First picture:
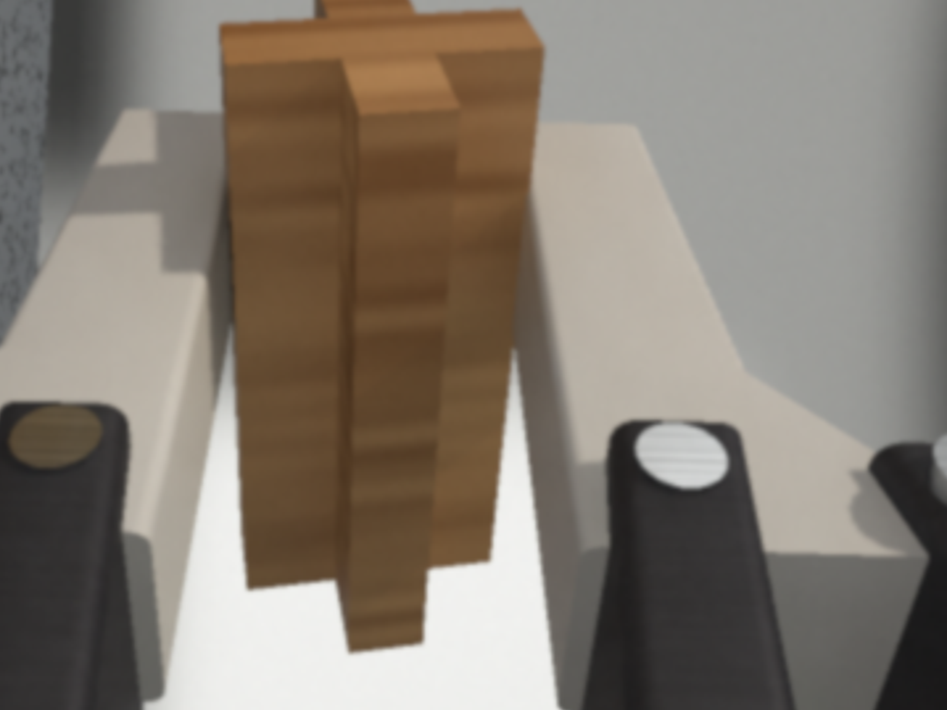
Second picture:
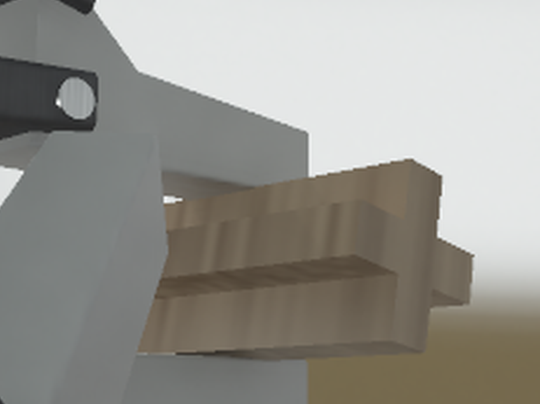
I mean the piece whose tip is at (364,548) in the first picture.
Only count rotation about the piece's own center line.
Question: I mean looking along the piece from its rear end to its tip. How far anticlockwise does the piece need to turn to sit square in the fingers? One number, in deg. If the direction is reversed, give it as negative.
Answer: -11

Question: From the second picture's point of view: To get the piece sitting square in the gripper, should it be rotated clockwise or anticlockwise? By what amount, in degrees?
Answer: anticlockwise, 11°

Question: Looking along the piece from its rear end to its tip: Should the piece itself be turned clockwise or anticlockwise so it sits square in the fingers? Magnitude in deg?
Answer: clockwise, 11°
